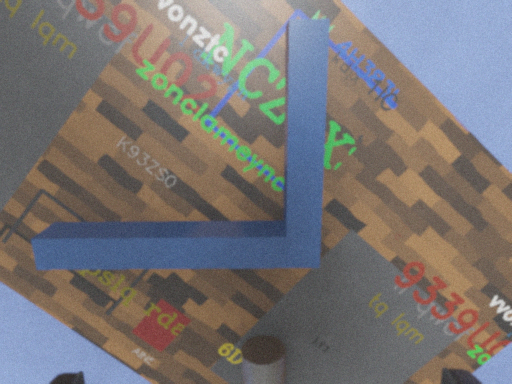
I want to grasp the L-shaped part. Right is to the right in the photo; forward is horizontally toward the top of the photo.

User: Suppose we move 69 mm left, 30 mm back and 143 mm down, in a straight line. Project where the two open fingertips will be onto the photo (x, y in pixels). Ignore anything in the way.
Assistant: (80, 242) and (211, 240)

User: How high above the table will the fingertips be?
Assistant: 10 mm

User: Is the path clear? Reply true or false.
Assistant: false
